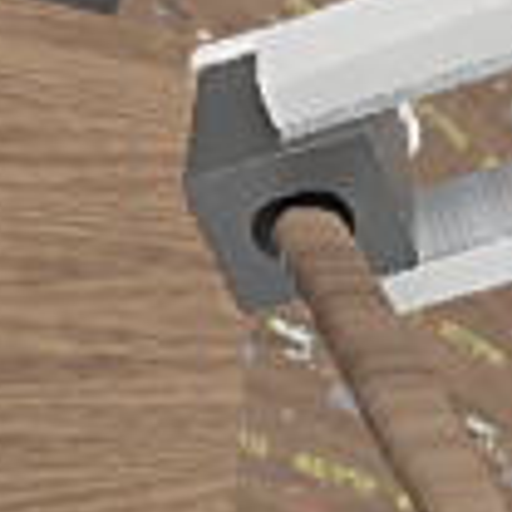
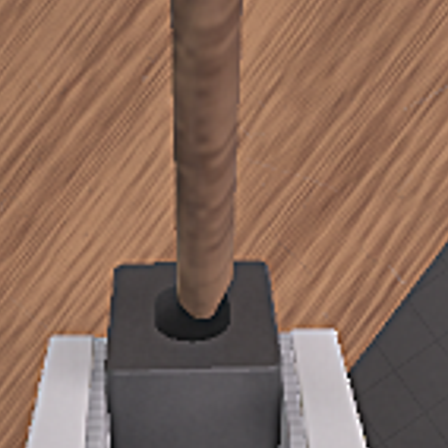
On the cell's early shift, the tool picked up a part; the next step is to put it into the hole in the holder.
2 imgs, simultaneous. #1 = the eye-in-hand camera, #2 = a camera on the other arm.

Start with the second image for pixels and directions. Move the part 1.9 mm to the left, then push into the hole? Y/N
No. Swing the part's back end 15° further from the camera, pivoting on its leading end. Roll it 23° anticlockwise, as seen from its back end. Then make that move, and push it straight in.
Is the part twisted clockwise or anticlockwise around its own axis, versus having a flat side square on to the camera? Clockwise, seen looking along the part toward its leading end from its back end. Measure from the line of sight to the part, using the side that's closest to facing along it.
clockwise
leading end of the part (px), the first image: (301, 220)
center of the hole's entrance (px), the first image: (303, 226)
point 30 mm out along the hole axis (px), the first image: (300, 346)
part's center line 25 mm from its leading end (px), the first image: (346, 300)
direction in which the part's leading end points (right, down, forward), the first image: [-0.37, -0.51, 0.77]
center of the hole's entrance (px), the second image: (192, 311)
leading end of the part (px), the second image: (205, 302)
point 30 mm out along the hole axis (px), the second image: (187, 121)
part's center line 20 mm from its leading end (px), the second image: (205, 202)
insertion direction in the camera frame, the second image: [0.01, 0.85, 0.53]
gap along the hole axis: 1.7 mm
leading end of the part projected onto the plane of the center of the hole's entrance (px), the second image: (205, 312)
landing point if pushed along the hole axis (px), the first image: (302, 214)
